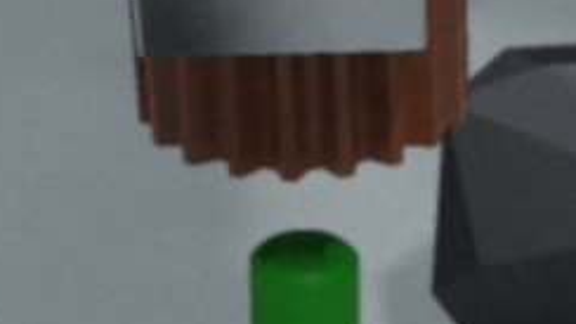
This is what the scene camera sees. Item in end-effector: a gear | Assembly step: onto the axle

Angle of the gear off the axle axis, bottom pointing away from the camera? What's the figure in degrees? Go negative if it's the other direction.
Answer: +1

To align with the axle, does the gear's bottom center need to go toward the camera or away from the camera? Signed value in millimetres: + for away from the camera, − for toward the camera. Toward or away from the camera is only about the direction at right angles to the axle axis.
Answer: -3.3

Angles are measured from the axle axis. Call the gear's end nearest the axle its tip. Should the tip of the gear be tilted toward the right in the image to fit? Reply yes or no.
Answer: no
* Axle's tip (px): (304, 250)
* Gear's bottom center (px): (304, 102)
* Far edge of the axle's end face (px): (304, 229)
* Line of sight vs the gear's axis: 62°
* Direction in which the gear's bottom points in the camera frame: [-0.01, 0.86, 0.51]
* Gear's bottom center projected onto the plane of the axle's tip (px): (305, 230)
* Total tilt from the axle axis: 2°
